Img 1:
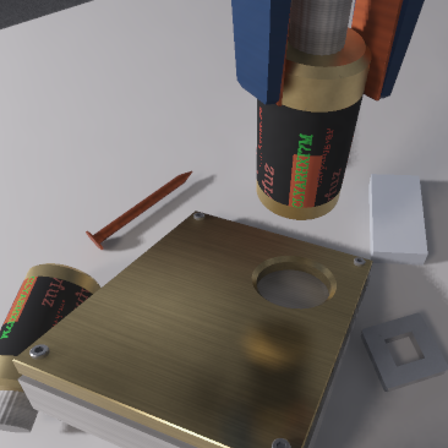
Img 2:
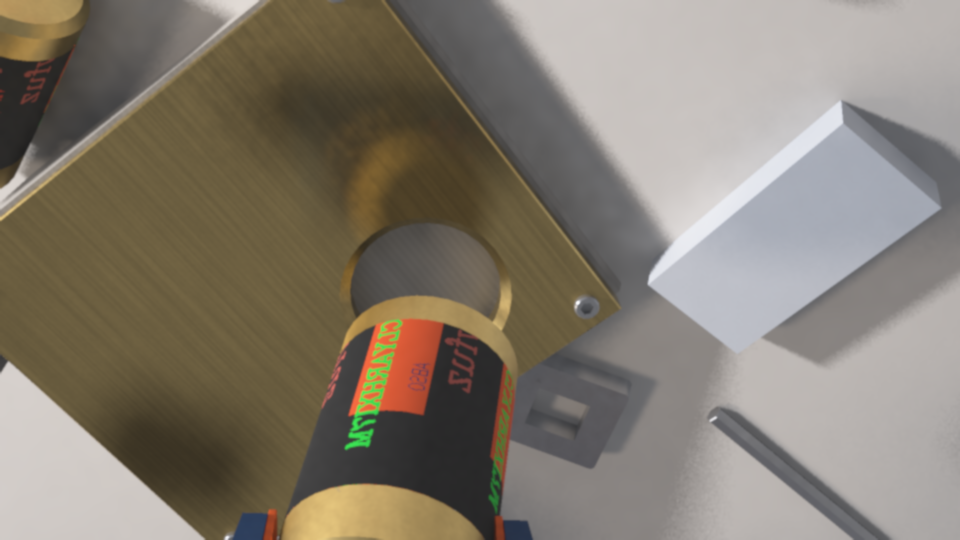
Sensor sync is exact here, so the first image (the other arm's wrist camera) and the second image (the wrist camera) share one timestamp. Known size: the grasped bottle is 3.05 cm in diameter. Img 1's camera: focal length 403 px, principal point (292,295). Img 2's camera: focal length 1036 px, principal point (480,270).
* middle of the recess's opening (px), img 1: (294,280)
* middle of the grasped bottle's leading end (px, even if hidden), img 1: (297,194)
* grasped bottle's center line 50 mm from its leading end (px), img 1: (314,52)
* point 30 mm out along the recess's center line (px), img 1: (302,216)
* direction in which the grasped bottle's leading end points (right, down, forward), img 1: [-0.08, 0.55, 0.83]
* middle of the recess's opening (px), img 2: (425,297)
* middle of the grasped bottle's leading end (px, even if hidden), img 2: (431,357)
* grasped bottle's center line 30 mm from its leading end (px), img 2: (401,489)
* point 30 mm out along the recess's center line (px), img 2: (426,369)
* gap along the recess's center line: 36.2 mm
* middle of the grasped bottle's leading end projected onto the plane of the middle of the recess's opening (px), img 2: (429,271)
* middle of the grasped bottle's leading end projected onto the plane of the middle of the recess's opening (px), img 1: (288,271)
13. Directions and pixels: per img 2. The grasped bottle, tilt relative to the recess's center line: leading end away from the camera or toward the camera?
toward
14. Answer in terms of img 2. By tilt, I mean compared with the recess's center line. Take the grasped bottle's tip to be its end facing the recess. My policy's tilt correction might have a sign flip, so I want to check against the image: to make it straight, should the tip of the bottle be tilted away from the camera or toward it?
The tip should be tilted away from the camera.
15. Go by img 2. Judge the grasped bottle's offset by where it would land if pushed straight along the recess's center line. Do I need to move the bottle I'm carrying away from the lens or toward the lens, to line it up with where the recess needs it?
I need to move it away from the lens.
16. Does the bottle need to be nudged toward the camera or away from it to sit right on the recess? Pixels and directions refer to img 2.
Away from it
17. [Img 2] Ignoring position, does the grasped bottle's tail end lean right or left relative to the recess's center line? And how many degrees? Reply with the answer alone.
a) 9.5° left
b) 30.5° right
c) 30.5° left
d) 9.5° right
a
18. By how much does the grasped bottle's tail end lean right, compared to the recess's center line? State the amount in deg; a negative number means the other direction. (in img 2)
-9.5
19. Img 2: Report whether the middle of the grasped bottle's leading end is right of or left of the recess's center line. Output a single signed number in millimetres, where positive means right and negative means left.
0.8
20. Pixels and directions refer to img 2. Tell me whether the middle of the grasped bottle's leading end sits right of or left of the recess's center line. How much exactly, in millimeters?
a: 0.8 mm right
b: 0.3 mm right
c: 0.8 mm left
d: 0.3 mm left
a
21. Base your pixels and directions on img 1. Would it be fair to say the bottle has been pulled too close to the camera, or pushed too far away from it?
pushed
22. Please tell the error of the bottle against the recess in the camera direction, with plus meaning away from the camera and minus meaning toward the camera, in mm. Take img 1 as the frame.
+5.3 mm
